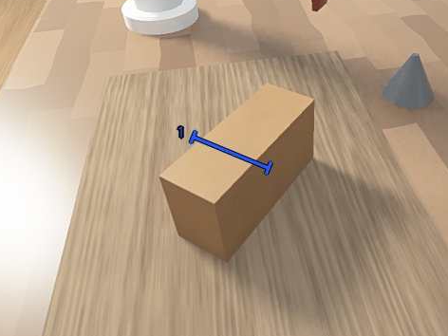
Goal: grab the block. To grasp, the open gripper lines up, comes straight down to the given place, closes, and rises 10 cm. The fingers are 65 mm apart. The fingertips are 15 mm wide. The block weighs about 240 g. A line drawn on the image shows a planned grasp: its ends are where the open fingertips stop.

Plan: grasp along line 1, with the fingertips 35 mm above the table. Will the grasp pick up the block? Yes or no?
No
